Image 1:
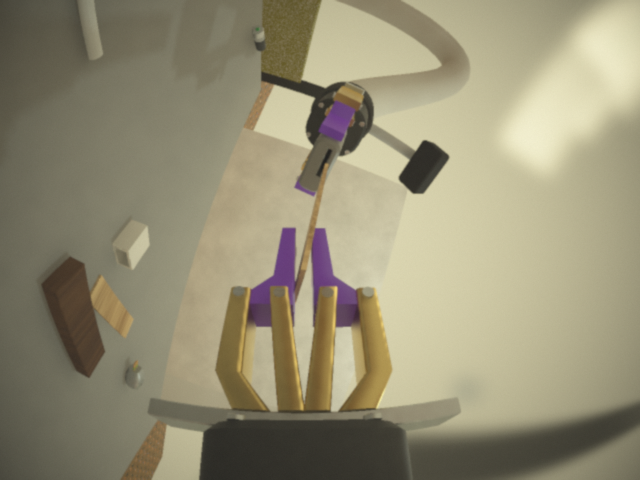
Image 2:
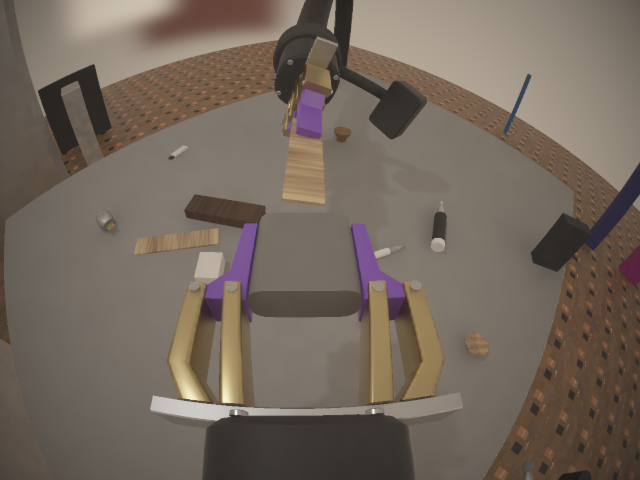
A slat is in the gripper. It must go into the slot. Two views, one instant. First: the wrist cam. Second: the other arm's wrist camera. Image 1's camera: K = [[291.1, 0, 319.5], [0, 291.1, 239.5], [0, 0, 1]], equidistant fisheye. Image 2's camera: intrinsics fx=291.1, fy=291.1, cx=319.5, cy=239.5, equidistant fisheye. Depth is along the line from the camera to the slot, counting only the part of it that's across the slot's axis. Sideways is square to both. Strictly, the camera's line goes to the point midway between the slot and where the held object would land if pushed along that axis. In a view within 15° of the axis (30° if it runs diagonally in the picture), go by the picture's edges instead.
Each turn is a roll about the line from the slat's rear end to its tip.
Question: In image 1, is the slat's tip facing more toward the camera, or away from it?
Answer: away
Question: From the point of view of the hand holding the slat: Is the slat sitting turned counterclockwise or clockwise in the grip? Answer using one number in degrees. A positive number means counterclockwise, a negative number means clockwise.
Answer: -12
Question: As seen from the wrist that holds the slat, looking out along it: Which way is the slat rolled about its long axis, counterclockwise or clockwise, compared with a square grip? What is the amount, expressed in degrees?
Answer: 12° clockwise
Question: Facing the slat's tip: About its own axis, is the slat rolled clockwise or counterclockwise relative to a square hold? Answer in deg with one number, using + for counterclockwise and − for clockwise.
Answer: 12
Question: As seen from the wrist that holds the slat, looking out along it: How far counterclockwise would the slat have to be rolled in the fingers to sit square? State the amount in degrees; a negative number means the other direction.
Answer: 12
